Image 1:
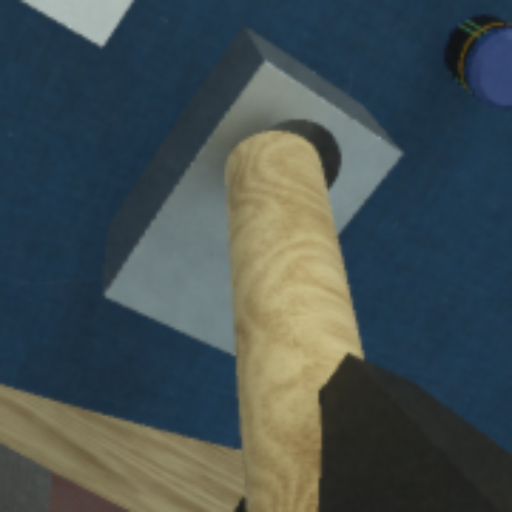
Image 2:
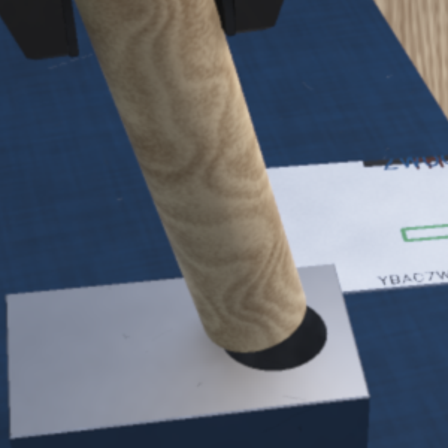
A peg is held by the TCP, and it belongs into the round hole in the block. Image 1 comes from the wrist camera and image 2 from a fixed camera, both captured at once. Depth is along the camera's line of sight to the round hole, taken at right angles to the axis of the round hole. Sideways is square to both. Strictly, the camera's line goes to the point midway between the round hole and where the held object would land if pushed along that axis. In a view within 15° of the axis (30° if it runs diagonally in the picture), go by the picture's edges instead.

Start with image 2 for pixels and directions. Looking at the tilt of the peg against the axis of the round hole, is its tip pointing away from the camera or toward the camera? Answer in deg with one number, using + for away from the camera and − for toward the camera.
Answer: 4.9
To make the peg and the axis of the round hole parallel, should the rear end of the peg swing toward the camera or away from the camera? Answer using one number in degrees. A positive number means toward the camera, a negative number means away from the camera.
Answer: -4.9
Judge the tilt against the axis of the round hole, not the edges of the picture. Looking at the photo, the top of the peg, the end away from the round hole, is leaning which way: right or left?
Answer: left
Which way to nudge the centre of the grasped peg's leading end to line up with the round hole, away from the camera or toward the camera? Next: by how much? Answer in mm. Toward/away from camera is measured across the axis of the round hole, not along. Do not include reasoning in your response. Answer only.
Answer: toward, 4 mm
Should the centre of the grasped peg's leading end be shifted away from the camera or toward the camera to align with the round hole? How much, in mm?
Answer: toward, 4 mm
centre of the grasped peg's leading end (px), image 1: (273, 171)
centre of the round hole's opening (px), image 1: (294, 164)
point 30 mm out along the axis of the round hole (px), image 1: (323, 224)
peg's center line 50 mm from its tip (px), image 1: (295, 335)
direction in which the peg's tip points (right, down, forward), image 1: [-0.11, -0.71, 0.70]
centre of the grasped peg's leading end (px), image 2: (254, 311)
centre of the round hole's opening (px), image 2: (273, 333)
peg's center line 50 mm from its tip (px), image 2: (193, 137)
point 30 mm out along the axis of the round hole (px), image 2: (272, 224)
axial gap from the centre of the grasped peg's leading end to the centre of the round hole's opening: 3 mm
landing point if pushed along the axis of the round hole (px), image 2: (254, 320)
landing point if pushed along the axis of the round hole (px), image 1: (271, 166)
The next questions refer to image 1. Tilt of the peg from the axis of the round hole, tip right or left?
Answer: right
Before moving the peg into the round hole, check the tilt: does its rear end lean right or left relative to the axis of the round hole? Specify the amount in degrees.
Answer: left, 9.1°
